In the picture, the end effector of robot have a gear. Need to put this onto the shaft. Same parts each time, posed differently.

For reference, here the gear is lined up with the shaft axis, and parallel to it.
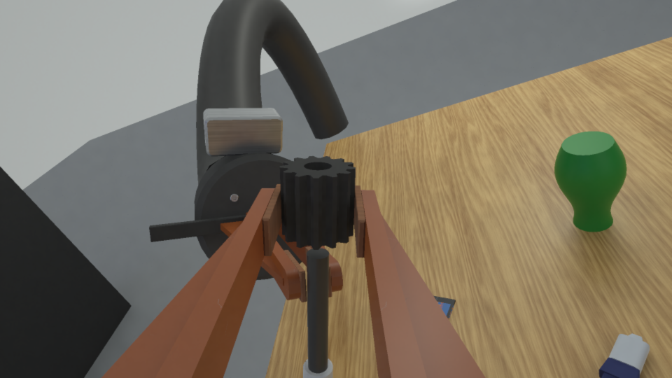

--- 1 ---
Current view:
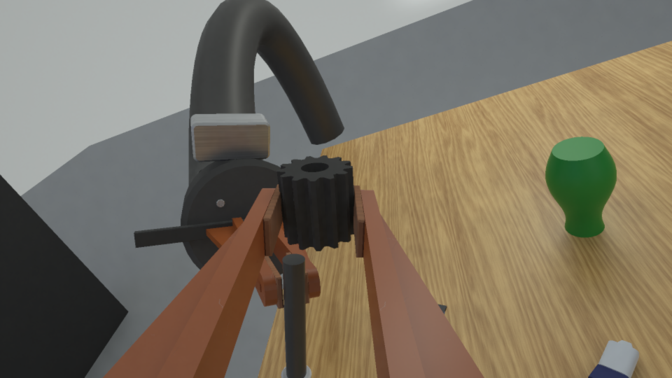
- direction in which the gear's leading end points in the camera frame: [0.06, 0.92, 0.38]

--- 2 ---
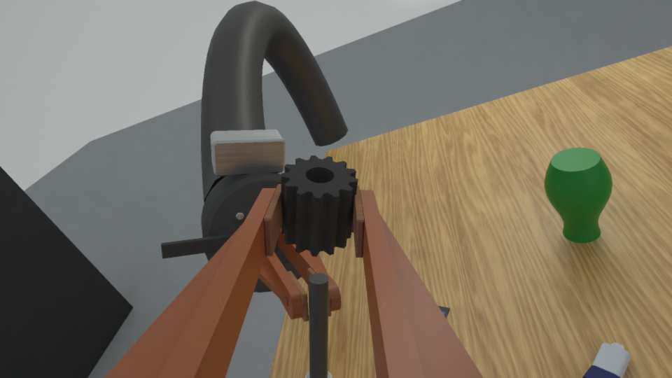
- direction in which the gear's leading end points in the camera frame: [-0.07, 0.81, 0.58]

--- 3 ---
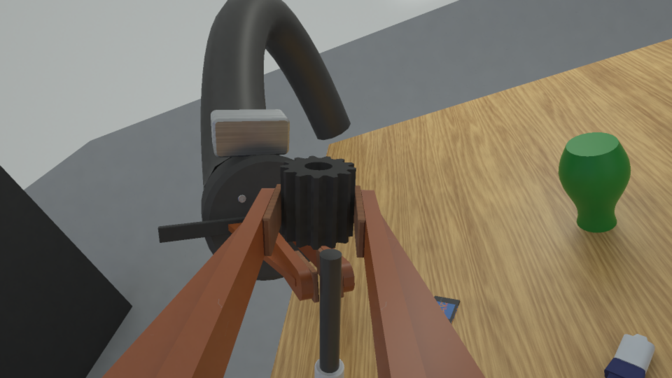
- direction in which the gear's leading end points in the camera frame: [-0.03, 0.94, 0.35]

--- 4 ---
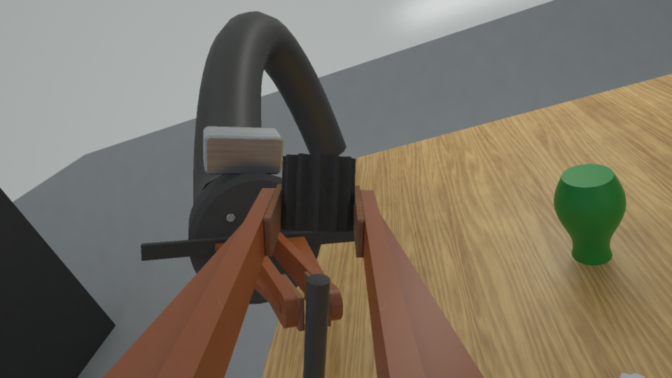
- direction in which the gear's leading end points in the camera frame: [-0.03, 1.00, -0.04]

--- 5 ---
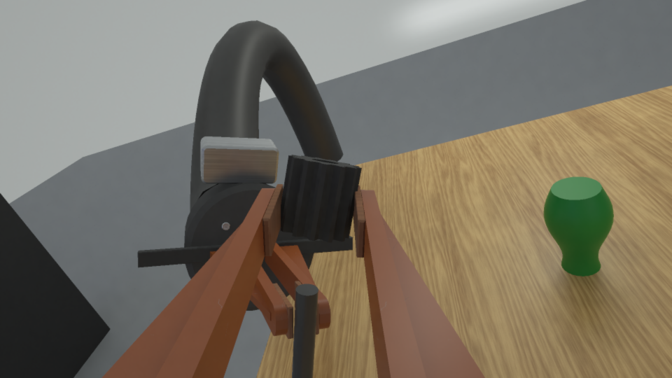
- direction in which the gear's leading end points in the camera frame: [-0.17, 0.98, 0.13]
